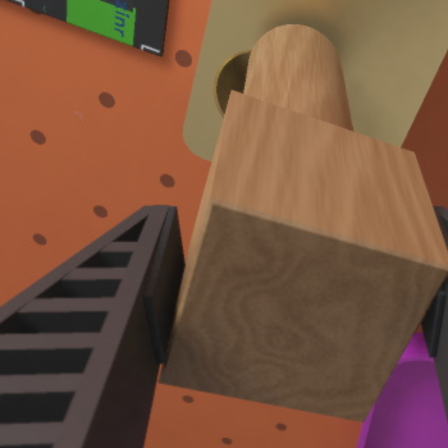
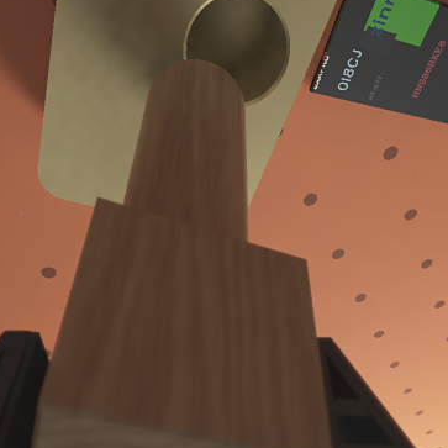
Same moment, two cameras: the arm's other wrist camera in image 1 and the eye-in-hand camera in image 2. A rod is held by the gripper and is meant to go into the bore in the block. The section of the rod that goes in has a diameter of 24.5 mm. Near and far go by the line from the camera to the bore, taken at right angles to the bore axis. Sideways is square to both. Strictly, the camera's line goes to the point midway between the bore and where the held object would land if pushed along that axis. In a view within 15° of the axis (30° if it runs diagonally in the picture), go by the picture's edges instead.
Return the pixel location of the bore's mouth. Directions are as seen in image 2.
(237, 53)
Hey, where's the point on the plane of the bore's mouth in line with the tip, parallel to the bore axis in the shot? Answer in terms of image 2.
(195, 98)
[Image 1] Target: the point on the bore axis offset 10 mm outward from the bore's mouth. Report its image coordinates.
(255, 113)
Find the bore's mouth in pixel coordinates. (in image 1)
(260, 97)
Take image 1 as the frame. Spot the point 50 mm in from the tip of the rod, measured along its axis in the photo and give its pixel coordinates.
(296, 154)
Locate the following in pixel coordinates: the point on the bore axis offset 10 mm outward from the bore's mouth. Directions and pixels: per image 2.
(242, 68)
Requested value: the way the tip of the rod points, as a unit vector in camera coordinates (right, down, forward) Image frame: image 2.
[0.00, -0.77, 0.64]
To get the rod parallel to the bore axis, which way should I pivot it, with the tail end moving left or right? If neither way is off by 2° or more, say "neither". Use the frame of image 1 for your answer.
left
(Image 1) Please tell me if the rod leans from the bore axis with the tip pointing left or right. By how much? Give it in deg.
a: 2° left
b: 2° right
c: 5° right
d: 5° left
d
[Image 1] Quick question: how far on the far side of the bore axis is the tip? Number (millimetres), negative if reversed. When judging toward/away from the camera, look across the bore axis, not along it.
-13.5
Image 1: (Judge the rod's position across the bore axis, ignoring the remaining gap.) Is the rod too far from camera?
No
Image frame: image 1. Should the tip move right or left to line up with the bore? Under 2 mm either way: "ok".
left
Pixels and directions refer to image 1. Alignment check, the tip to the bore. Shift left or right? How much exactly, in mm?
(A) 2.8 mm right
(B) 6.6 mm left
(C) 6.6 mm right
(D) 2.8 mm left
B
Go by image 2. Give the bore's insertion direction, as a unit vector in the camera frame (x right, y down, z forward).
[-0.11, -0.73, 0.67]
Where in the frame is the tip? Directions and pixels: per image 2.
(196, 107)
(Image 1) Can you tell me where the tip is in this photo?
(295, 70)
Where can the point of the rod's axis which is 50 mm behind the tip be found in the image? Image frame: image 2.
(184, 231)
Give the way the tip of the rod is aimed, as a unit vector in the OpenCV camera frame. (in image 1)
[-0.10, -0.62, 0.78]
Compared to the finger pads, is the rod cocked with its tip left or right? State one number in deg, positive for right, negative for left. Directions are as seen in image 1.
0
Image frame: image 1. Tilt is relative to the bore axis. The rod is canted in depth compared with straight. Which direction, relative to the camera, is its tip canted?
Away from the camera
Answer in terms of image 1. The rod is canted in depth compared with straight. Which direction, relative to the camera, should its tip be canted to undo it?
Toward the camera
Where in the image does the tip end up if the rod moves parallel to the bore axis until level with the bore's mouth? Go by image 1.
(297, 62)
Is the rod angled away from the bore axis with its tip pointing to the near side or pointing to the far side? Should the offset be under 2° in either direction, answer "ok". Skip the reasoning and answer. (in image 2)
ok
